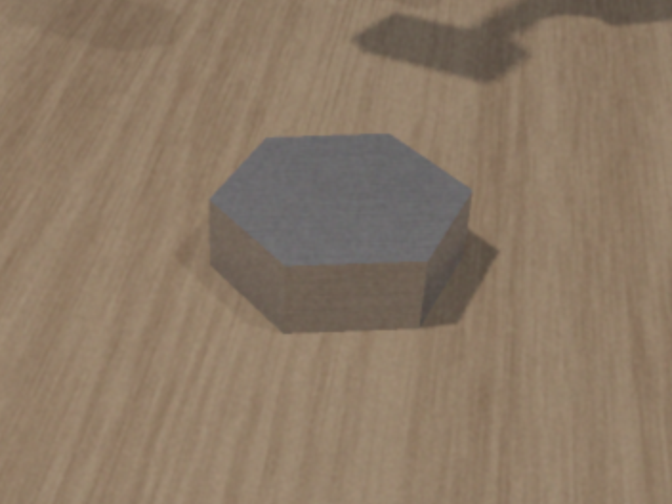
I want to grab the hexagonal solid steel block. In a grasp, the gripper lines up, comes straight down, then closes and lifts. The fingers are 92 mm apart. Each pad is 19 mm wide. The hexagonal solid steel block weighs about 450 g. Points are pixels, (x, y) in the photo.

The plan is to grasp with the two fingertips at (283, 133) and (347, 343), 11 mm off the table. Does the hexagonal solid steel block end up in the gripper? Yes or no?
Yes
